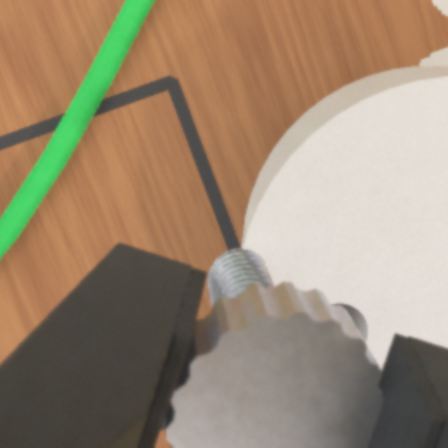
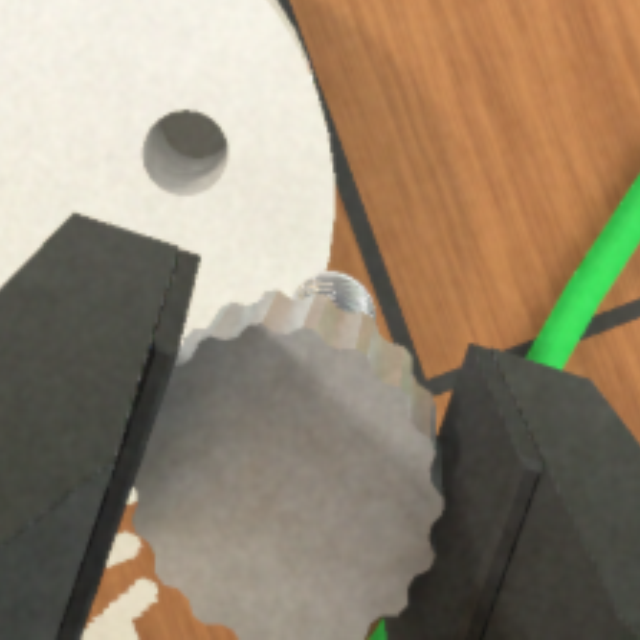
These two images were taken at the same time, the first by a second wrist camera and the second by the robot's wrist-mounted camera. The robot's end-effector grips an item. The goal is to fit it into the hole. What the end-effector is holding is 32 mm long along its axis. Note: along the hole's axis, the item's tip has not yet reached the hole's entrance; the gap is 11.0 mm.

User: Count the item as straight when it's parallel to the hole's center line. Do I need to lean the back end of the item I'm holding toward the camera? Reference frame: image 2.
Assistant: No.

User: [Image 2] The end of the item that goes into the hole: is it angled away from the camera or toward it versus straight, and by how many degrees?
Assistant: Away from the camera, 2°

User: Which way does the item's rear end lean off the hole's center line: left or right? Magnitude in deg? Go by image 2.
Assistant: 11° left

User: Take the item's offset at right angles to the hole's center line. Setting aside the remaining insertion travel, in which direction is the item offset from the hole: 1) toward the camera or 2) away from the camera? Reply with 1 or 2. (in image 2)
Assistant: 2

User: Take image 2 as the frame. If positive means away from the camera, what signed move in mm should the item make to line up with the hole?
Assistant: -14.2 mm
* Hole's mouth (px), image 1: (339, 331)
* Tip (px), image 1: (237, 276)
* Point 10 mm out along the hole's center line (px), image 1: (346, 364)
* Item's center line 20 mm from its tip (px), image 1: (259, 349)
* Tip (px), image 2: (333, 313)
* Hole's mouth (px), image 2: (185, 153)
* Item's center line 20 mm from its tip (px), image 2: (305, 403)
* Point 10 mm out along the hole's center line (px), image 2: (176, 175)
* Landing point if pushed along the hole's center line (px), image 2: (327, 274)
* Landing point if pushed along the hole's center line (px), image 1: (241, 249)

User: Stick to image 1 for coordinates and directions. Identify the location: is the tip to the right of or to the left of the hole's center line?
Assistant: Left

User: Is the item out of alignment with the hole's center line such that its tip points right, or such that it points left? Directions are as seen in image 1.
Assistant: Left

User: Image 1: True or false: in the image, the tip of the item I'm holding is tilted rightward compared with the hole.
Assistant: False

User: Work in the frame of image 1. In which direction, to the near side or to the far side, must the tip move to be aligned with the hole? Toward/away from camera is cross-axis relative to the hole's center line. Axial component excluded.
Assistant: Far side

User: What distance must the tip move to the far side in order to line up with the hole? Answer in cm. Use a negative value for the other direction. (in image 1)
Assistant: 1.68
